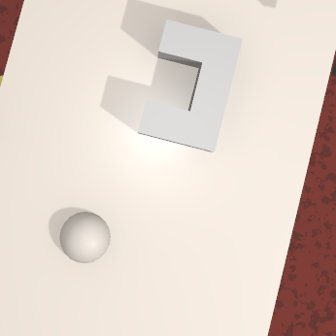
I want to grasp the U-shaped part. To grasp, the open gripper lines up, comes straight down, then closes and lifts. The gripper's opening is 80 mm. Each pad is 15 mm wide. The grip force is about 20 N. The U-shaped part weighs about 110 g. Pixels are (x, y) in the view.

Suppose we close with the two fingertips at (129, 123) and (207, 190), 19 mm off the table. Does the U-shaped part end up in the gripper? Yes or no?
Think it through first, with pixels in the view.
Way in: clear.
The fingers overlap it by 12 mm from their tips.
They meet a corner or a slope.
That's too steep for friction to hold.
Answer: No
